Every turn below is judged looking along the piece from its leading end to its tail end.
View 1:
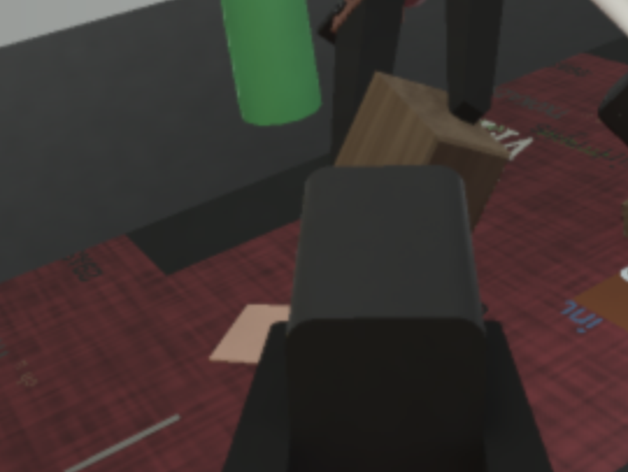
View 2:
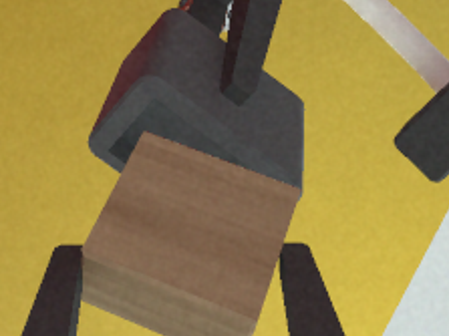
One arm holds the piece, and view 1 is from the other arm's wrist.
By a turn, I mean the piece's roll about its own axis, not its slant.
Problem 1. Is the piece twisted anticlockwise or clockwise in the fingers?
anticlockwise
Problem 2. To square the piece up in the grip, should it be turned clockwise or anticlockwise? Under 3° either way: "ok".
clockwise
